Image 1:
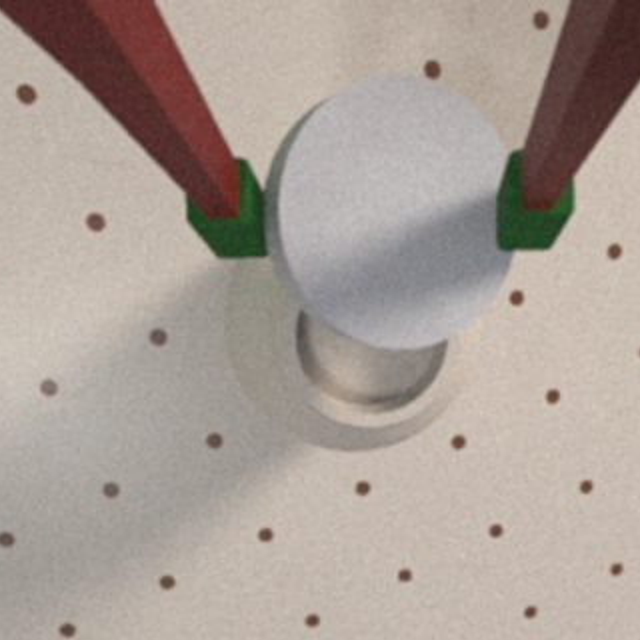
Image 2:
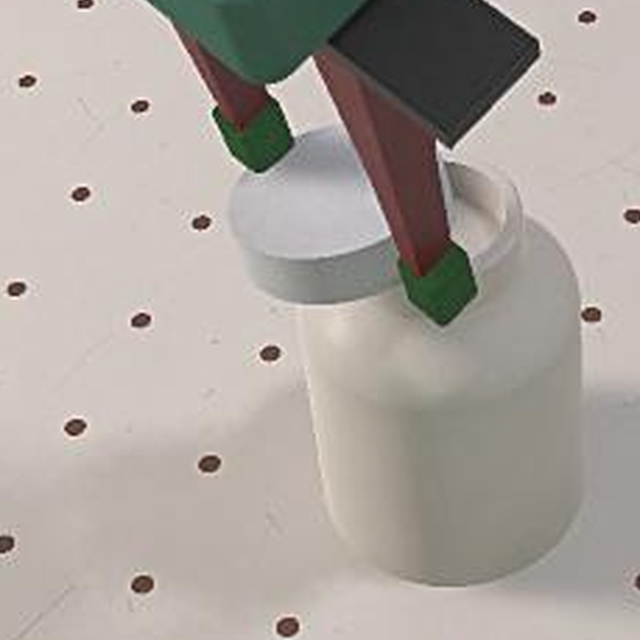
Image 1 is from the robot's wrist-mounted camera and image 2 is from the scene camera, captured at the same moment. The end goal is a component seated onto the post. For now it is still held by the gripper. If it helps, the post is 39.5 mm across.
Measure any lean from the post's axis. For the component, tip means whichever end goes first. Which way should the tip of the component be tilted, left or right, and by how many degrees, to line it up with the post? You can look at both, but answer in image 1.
Right, 12.0 degrees
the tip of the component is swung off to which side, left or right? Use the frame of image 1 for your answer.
left
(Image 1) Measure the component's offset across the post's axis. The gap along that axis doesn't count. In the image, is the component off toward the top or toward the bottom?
Top
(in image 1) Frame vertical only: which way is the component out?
Toward the top
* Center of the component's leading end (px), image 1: (381, 221)
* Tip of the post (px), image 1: (373, 338)
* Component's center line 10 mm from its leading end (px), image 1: (401, 218)
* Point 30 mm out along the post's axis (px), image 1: (399, 356)
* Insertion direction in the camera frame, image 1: [-0.19, -0.28, 0.94]
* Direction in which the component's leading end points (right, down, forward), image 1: [-0.39, -0.26, 0.89]
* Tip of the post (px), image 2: (430, 213)
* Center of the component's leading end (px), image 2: (348, 233)
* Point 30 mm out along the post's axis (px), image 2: (421, 111)
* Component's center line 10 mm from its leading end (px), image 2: (337, 195)
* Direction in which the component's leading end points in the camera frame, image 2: [0.21, 0.81, 0.55]
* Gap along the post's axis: 1.19 cm
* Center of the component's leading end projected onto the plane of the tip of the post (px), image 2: (354, 273)
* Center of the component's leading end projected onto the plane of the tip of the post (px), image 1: (371, 223)
